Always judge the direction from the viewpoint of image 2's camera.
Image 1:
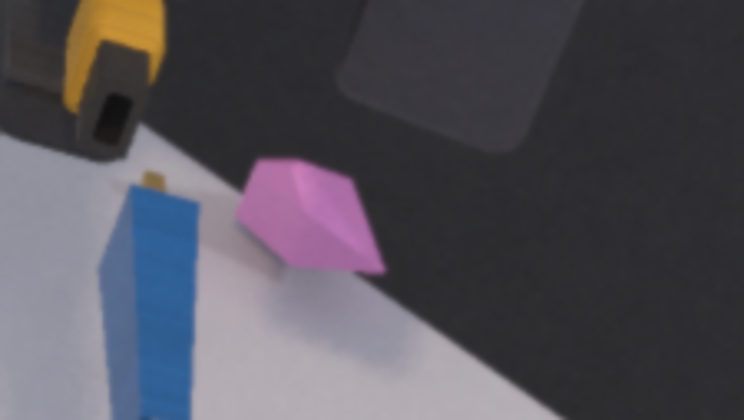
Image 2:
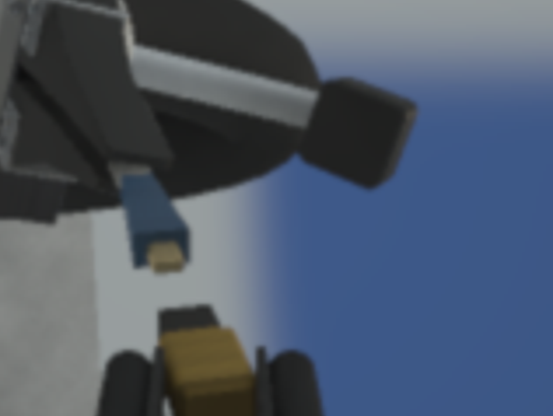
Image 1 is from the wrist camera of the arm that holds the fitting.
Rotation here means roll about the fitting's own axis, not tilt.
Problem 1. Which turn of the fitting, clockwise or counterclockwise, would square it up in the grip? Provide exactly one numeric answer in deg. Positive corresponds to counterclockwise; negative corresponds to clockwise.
-17
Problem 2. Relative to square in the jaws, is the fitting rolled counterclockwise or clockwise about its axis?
counterclockwise
